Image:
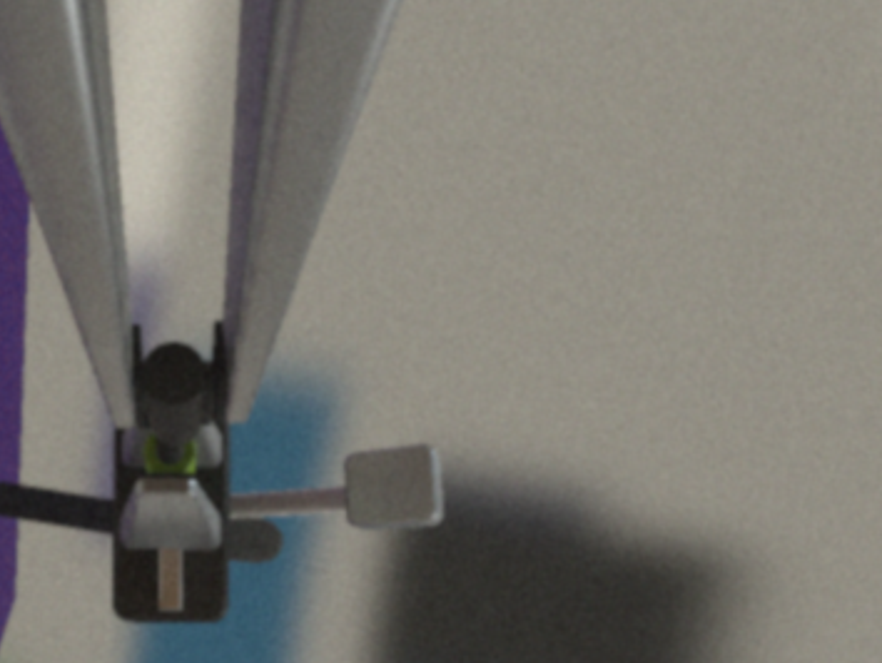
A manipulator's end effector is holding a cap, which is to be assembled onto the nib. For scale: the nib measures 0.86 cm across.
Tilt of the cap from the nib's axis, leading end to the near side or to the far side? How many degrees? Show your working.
Leading end at (176, 420)
30 mm back along its center line: (173, 380)
If it were straight, that would be at (175, 375)
The difference has a component of 4.7 px to the near side
At about 4.61 px/mm, that's 4.7 / 4.61 = 1.0 mm
Its tail end leans asin(1.0 / 30) = 2° that way, so its leading end points to the far side
=> 2° to the far side
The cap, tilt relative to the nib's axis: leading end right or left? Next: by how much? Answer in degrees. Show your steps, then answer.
Leading end at (176, 420)
30 mm back along its center line: (173, 380)
If it were straight, that would be at (175, 375)
The difference has a component of 2.0 px left
At about 4.78 px/mm, that's 2.0 / 4.78 = 0.4 mm
Its tail end leans asin(0.4 / 30) = 1° that way, so its leading end points right
=> 1° right
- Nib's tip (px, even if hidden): (168, 432)
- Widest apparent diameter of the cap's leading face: 52 px
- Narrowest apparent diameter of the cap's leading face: 50 px
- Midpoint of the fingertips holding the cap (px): (179, 399)
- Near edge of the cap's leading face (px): (177, 445)
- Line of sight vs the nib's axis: 17°
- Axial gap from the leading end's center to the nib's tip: 10.6 mm
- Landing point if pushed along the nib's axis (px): (176, 432)
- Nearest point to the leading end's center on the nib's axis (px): (168, 419)
